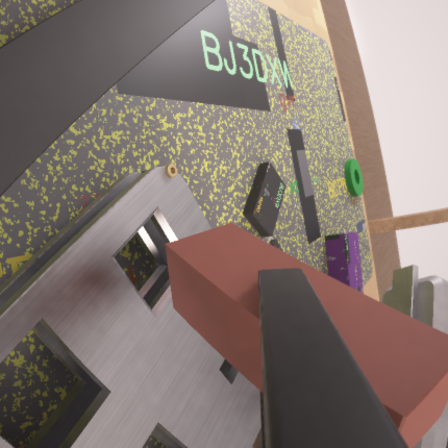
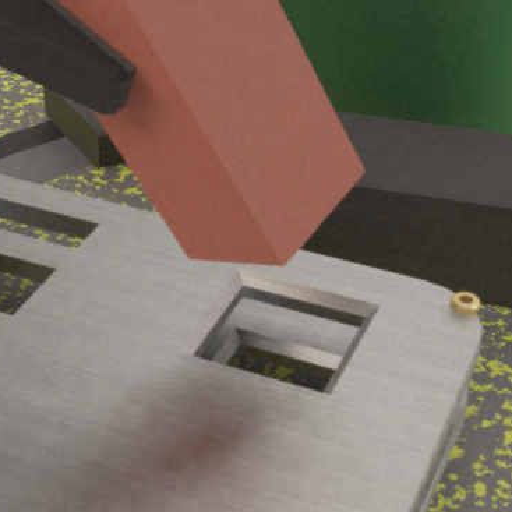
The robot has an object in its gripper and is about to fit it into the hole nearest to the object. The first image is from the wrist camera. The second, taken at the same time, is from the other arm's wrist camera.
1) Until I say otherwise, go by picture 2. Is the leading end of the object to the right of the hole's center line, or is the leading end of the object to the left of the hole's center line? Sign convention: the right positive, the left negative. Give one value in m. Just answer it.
-0.002
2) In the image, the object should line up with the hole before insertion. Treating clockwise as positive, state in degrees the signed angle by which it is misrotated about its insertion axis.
+19°
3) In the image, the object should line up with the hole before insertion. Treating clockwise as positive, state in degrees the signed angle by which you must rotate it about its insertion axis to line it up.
-19°
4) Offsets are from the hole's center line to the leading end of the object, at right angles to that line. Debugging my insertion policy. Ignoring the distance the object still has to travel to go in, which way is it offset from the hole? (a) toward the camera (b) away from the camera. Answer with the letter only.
b
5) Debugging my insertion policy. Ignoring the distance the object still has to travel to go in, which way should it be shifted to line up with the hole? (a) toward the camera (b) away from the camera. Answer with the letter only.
a
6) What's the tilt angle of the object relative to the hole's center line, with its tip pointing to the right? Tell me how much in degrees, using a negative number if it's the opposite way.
+30
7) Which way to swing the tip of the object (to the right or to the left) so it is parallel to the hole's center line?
left
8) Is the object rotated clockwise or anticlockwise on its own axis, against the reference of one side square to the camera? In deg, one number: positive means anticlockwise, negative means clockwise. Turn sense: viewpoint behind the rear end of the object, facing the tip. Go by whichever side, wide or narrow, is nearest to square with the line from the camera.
+35
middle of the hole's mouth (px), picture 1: (156, 261)
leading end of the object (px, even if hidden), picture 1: (201, 265)
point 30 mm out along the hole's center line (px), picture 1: (223, 259)
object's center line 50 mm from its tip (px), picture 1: (315, 347)
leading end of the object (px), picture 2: (276, 218)
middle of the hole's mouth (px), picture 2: (281, 327)
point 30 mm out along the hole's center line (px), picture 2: (292, 182)
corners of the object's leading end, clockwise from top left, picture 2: (269, 175), (362, 174), (284, 266), (193, 259)
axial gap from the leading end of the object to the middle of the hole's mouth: 0.023 m
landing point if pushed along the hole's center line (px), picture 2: (269, 324)
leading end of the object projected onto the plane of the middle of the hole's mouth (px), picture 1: (152, 266)
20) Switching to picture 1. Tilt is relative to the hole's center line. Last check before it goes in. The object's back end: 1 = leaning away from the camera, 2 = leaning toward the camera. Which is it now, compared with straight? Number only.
2
